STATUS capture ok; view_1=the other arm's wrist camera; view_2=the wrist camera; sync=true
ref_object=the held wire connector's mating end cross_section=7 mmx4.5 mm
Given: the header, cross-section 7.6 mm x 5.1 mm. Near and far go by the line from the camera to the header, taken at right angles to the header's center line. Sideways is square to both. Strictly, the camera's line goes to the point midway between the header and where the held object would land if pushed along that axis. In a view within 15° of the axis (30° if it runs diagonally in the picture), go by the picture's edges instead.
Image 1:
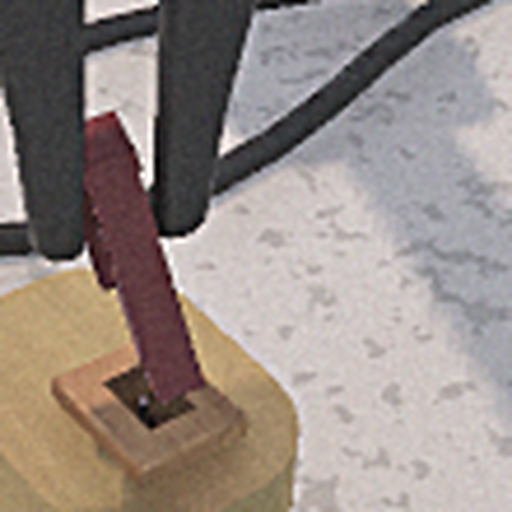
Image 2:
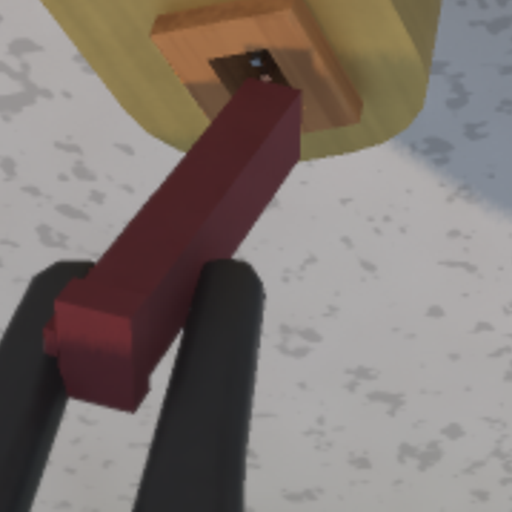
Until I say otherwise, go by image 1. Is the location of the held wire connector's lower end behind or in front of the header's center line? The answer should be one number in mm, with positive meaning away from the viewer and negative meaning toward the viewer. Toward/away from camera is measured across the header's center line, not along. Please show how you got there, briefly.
Image 1: tip at (173, 377), header at (149, 395)
Image 2: tip at (276, 116), header at (256, 84)
Let g be the gap along the axis, d the offset away from image 1's camera, and s the offset to the right in image 1
s ≈ 2.1 mm
In image 1 it looks 1.7 mm out along the axis: 0.72 g + 0.7 d - 0.01 s = 1.7
In image 2 it looks 2.1 mm out along the axis: 0.78 g - 0.63 d + 0.03 s = 2.1
Solving: g = 2.5 mm, d = -0.1 mm
So: -0.1

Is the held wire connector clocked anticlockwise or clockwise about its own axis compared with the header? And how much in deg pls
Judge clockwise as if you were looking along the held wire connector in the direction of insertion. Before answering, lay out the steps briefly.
Across its tip, its midline runs from (150, 386) to (196, 368)
Matched to the header, that would run from (153, 390) to (193, 364)
So it's rolled about 21° clockwise
So: Clockwise, 21°

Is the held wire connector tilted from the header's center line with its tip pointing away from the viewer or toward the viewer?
Toward

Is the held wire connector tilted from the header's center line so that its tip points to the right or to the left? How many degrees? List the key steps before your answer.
Tip at (173, 377)
20 mm back along its center line: (113, 191)
If it were straight, that would be at (179, 203)
The difference has a component of 66.3 px to the left
At about 11.93 px/mm, that's 66.3 / 11.93 = 5.6 mm
Its back end leans asin(5.6 / 20) = 16° that way, so its tip points to the right
So: Right, 16°

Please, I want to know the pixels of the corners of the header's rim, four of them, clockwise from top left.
(102, 382), (147, 360), (197, 408), (150, 431)

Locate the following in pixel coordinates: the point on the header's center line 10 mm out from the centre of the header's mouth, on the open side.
(151, 313)

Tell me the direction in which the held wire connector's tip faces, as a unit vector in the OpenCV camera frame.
[0.26, 0.79, 0.56]

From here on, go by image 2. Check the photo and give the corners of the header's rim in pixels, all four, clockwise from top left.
(206, 59), (267, 48), (305, 108), (246, 119)

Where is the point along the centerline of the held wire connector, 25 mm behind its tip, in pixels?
(96, 356)

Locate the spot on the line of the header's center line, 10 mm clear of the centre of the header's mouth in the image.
(226, 187)

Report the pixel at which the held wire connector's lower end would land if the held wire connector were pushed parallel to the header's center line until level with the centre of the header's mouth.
(282, 92)

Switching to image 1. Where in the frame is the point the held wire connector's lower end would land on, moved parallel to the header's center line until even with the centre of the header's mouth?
(172, 397)

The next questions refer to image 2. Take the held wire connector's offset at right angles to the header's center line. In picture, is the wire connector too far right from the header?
Yes

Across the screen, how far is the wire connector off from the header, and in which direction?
2.1 mm to the right
